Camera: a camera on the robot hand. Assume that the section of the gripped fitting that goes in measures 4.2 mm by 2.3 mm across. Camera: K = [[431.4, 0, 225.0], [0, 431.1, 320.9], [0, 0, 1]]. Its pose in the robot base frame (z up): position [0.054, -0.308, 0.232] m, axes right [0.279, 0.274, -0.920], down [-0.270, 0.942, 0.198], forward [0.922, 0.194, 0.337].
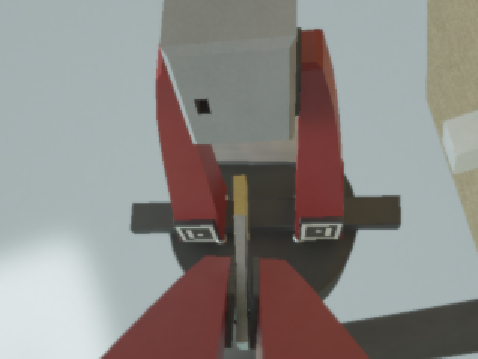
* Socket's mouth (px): (203, 106)
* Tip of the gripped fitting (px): (240, 180)
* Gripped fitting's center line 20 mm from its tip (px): (242, 272)
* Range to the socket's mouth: 11.3 cm
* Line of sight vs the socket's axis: 52 deg
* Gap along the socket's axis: 2.32 cm
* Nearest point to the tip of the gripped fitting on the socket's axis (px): (197, 197)
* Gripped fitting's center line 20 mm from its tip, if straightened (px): (237, 273)
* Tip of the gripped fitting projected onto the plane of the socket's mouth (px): (244, 83)

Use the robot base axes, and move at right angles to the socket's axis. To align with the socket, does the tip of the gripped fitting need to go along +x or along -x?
+x

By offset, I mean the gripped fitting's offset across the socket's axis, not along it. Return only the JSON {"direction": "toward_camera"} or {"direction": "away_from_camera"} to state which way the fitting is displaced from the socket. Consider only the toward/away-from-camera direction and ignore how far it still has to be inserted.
{"direction": "toward_camera"}

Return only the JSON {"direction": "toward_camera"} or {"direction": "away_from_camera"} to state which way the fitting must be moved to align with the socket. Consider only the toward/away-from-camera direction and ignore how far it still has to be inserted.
{"direction": "away_from_camera"}

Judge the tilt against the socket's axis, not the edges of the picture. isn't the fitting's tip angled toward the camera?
no

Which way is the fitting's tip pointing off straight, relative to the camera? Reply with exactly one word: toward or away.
away

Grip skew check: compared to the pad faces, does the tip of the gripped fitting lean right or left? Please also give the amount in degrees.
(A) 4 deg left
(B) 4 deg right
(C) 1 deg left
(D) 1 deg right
A

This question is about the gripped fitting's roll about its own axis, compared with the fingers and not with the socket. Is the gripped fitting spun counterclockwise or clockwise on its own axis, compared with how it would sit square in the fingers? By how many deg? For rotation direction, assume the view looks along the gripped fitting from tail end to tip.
Hard to tell from this view: somewhere between 4 deg clockwise and 25 deg counterclockwise. A closer look or another angle would help.

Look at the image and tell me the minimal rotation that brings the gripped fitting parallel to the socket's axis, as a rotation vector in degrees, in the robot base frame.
[3, 2, -1]

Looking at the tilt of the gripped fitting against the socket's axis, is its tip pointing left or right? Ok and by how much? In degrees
3 deg left

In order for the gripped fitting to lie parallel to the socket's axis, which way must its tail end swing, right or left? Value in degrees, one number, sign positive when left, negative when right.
+3

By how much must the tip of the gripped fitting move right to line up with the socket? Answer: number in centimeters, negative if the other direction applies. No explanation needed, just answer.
-0.90

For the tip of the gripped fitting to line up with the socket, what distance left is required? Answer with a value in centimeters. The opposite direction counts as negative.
+0.90

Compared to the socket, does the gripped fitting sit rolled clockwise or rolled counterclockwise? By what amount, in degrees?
Unclear from this view: probably between 7 deg clockwise and 22 deg counterclockwise. I'd look again from closer, or from another side.

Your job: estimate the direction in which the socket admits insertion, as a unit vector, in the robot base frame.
[0.46, -0.87, -0.16]
